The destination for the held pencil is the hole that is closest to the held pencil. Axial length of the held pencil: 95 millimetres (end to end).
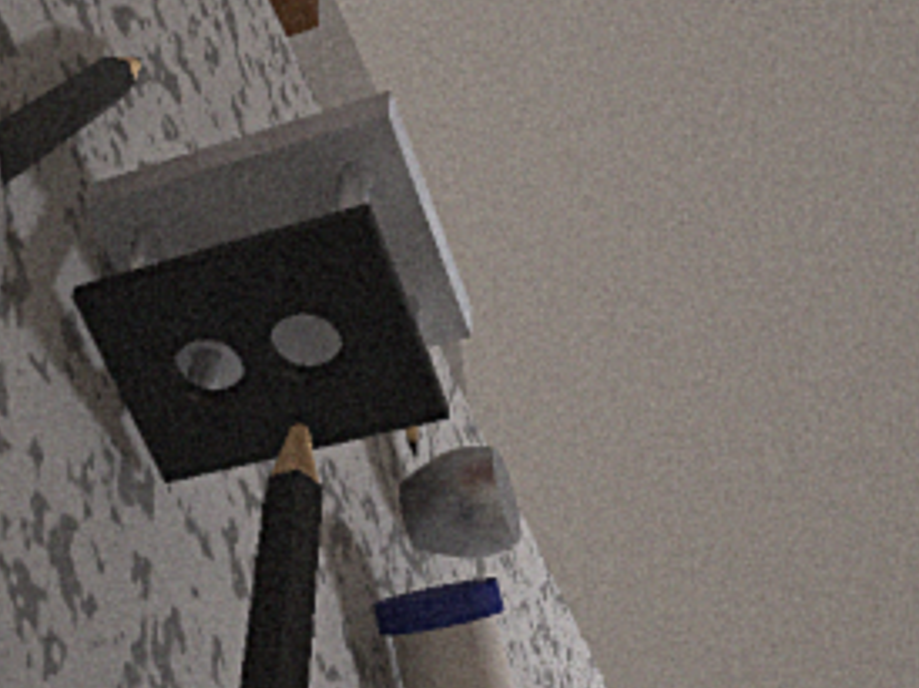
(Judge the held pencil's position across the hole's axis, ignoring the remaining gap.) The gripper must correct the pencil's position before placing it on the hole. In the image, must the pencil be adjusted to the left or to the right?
To the left
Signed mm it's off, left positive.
-1 mm
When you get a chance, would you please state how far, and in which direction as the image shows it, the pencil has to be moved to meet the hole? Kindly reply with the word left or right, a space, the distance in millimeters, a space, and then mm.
left 1 mm
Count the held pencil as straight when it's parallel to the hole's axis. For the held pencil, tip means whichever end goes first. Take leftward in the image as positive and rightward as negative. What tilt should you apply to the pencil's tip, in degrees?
-2°
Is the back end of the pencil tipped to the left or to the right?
right
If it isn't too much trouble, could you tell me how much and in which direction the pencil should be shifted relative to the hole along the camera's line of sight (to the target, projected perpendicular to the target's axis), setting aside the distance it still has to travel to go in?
1 mm away from the camera
